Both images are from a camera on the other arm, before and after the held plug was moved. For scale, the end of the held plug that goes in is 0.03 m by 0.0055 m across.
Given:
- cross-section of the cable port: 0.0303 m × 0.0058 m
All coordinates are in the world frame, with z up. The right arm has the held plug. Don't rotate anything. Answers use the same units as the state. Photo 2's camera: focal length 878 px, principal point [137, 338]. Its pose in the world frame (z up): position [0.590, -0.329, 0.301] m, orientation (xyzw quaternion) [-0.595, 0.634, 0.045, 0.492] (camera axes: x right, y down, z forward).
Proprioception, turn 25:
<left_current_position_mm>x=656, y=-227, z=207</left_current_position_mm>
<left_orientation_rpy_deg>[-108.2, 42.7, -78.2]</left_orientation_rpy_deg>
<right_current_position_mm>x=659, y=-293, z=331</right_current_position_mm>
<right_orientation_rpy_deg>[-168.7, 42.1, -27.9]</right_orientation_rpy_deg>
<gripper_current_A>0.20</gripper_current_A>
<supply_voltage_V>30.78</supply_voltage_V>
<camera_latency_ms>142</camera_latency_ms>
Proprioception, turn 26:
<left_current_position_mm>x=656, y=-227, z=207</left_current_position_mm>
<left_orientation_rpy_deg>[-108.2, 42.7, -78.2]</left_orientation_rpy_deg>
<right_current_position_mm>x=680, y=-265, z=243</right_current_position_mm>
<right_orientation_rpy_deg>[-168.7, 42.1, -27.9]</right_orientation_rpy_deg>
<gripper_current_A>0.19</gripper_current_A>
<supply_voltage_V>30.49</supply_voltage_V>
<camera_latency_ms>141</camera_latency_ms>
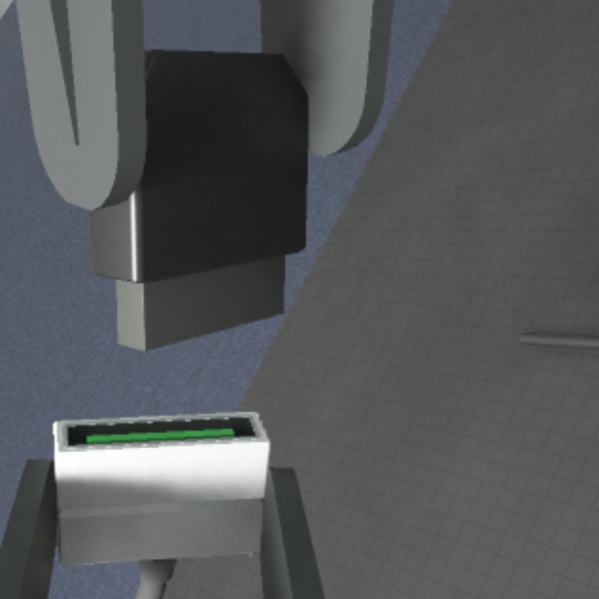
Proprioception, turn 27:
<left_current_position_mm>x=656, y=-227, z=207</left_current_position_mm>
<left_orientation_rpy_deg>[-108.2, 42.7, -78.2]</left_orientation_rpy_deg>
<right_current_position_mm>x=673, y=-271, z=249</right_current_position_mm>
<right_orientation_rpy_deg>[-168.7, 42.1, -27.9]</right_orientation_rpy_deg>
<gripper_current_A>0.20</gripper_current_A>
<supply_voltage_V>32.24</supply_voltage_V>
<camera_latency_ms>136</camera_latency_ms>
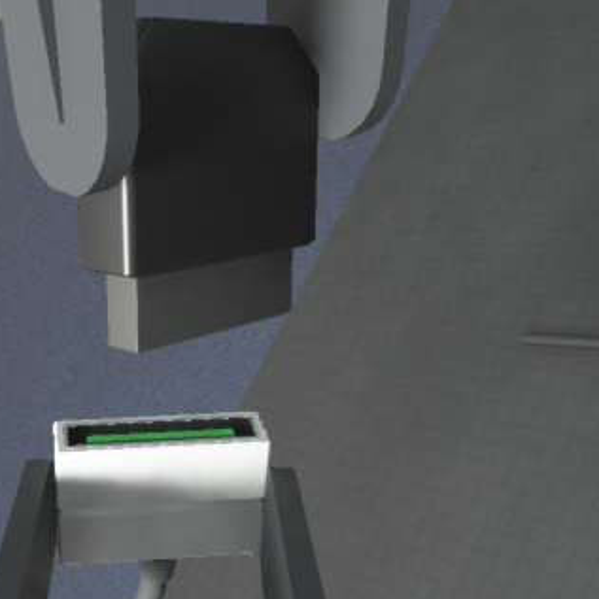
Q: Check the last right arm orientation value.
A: [-168.7, 42.1, -27.9]

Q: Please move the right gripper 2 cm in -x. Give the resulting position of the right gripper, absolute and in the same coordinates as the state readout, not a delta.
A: x=653, y=-271, z=249
